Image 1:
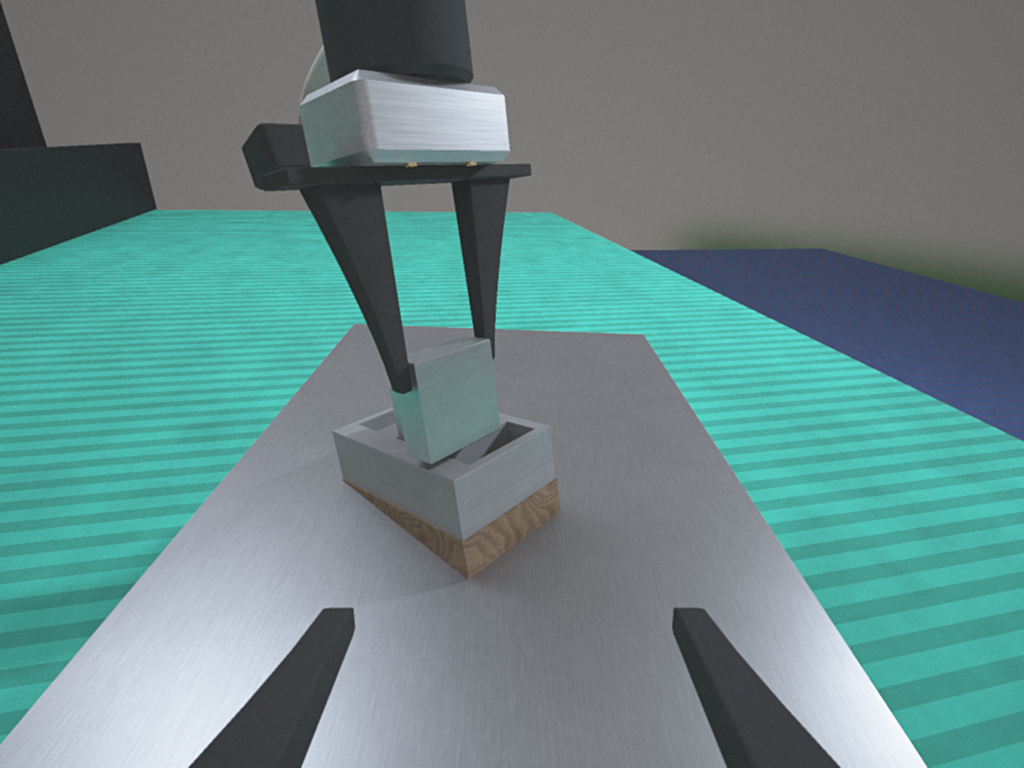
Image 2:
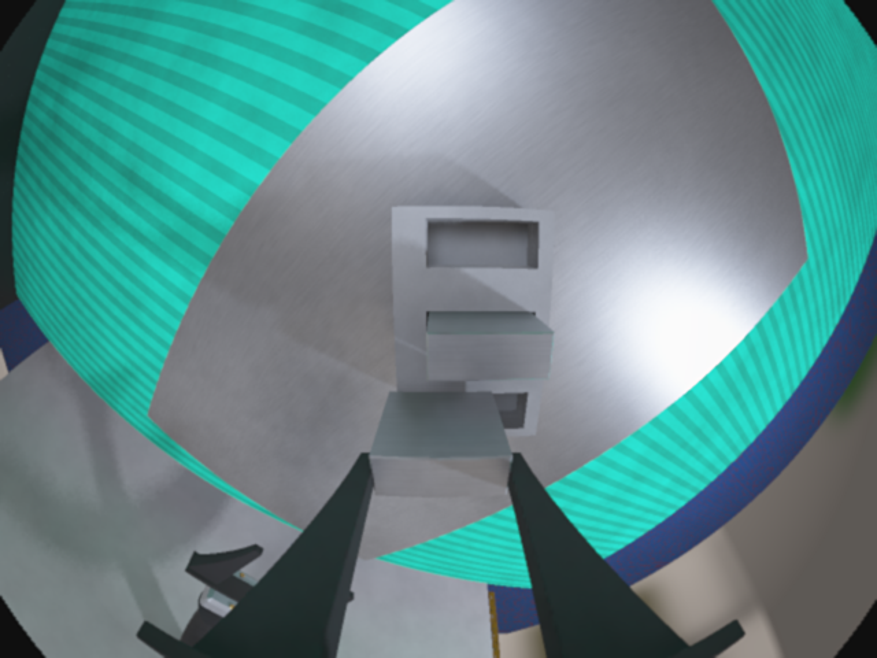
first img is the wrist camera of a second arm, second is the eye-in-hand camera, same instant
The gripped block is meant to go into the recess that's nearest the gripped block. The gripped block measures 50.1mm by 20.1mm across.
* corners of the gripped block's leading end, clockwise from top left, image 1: (409,455), (476,423), (499,429), (431,464)
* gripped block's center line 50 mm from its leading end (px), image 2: (440,475)
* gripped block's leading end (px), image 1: (455,442)
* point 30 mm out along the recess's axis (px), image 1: (483,391)
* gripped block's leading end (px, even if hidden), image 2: (440,409)
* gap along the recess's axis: 6.1 mm
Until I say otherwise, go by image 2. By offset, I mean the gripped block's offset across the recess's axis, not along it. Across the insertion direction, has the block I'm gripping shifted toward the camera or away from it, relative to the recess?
It has shifted toward the camera.
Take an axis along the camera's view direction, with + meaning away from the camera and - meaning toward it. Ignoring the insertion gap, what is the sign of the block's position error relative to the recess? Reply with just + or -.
-
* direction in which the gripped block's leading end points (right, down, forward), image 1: [0.10, 0.94, 0.31]
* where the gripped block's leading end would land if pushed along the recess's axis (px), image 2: (440,403)
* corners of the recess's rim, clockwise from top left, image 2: (427,393), (528,392), (523,428), (428,430)
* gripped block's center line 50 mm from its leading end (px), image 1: (442,353)
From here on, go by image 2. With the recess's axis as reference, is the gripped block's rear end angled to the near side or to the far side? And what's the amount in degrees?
0 degrees
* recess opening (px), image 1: (490,441)
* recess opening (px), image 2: (477,412)
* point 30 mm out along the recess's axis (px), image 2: (484,446)
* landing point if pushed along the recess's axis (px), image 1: (457,452)
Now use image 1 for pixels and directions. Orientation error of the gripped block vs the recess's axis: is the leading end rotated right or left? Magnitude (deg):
0 degrees
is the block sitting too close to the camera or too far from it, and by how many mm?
too close to the camera, 8.0 mm
